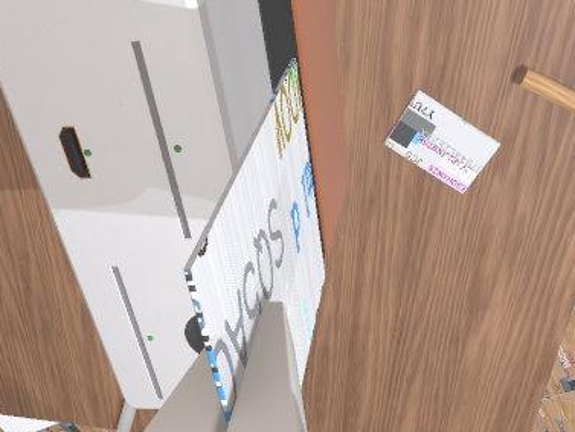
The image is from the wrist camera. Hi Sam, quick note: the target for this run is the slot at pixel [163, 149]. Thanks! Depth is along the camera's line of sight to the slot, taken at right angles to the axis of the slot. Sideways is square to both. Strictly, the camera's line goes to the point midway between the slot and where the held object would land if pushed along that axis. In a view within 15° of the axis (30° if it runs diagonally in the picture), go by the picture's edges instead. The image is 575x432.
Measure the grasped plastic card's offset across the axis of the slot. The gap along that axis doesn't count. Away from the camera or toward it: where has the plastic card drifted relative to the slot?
Toward it
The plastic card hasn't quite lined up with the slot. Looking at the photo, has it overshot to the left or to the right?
It has overshot to the right.
